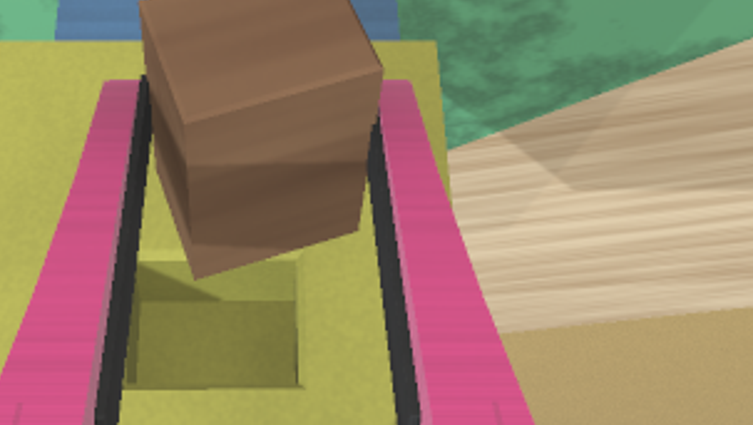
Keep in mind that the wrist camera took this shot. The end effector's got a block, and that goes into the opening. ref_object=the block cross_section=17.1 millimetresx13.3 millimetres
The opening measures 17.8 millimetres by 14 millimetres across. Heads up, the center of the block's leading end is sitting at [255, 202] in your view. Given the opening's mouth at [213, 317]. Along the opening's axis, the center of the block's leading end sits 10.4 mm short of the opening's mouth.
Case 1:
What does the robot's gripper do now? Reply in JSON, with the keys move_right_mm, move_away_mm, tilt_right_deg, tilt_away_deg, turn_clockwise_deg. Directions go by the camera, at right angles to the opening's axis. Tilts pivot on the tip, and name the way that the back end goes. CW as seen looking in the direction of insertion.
{"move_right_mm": -4.8, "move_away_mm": -7.9, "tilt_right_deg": -1, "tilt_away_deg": -2, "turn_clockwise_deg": 19}
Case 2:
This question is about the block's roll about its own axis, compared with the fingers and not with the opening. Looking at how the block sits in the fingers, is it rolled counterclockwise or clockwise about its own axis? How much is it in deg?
counterclockwise, 19°
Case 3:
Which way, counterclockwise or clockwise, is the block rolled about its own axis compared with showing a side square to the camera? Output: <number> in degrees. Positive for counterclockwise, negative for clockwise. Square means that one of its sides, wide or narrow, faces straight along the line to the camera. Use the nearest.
+20
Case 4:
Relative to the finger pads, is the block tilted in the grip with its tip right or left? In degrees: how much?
left, 1°
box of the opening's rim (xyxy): [124, 256, 298, 381]
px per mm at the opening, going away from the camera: 8.9
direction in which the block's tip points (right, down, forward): [-0.01, 0.57, 0.82]
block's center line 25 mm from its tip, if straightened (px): [255, 60]
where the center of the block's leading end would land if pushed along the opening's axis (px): [255, 248]
